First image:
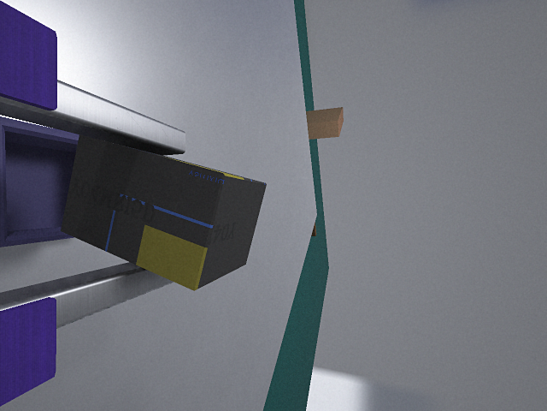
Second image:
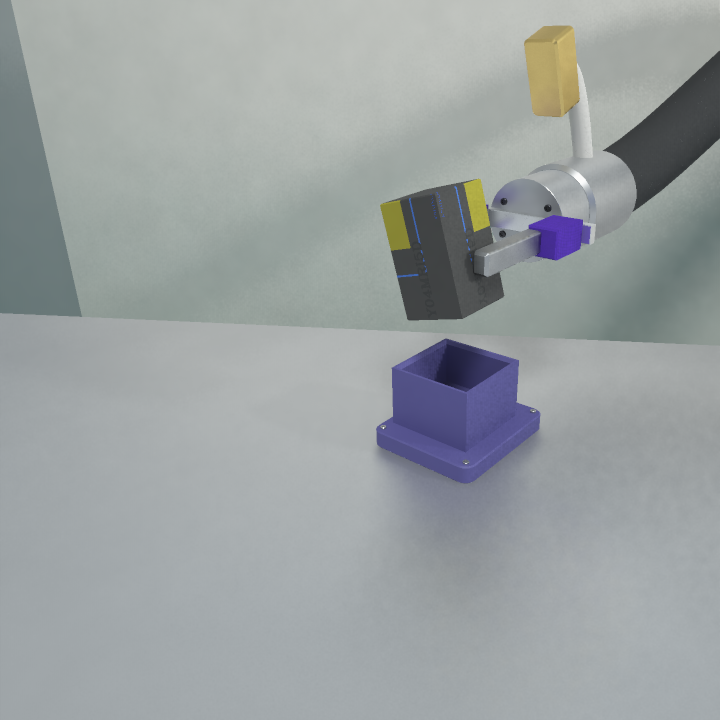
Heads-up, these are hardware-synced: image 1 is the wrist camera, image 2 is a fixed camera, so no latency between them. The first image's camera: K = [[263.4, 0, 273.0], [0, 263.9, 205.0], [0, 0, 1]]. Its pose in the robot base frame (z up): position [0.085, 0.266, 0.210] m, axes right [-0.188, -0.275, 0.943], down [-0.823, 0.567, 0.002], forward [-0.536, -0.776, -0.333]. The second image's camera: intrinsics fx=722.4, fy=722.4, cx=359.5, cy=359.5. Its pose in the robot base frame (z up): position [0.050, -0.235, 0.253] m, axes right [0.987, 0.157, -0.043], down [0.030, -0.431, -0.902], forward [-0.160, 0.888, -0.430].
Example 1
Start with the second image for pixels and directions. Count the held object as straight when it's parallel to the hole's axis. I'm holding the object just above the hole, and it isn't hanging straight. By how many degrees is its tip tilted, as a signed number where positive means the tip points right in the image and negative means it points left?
13°
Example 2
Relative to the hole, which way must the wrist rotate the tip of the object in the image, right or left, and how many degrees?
Left, 13 degrees
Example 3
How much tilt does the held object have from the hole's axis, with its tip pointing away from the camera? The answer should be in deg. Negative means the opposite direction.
-9
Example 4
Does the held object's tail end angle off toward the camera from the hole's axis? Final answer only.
no
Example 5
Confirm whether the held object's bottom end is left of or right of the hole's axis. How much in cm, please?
left, 0.02 cm
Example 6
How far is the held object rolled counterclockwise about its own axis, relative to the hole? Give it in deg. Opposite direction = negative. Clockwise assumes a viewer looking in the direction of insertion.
-1
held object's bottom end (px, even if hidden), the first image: (113, 186)
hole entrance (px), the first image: (65, 186)
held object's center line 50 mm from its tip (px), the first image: (194, 213)
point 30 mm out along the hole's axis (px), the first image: (105, 184)
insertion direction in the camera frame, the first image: [-0.94, 0.00, 0.33]
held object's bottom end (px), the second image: (456, 309)
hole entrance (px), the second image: (455, 363)
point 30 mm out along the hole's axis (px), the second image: (456, 319)
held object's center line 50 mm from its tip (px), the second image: (438, 228)
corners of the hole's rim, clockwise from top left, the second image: (400, 367), (446, 341), (510, 360), (465, 389)
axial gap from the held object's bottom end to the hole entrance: 3.67 cm
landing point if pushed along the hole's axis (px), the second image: (455, 363)
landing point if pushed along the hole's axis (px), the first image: (64, 187)
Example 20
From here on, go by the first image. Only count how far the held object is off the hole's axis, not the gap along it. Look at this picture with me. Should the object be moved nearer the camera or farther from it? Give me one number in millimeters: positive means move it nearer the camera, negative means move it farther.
-1.0 mm
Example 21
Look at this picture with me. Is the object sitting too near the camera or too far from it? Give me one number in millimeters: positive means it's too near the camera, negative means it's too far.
+1.0 mm
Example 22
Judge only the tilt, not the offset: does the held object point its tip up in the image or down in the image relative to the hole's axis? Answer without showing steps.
up
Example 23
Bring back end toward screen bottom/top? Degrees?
Toward screen top, 15°
